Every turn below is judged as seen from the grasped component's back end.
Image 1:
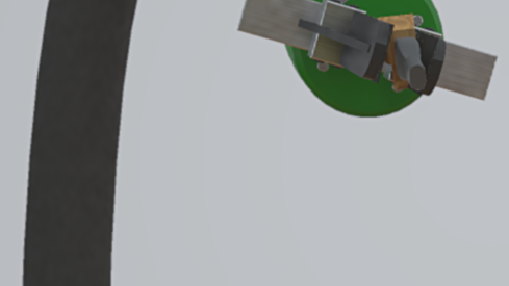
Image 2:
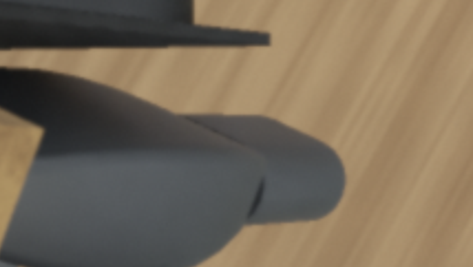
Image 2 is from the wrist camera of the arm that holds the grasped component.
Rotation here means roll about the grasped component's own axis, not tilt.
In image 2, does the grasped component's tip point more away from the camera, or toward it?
away
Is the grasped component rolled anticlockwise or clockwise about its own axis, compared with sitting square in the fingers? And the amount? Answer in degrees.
23° clockwise
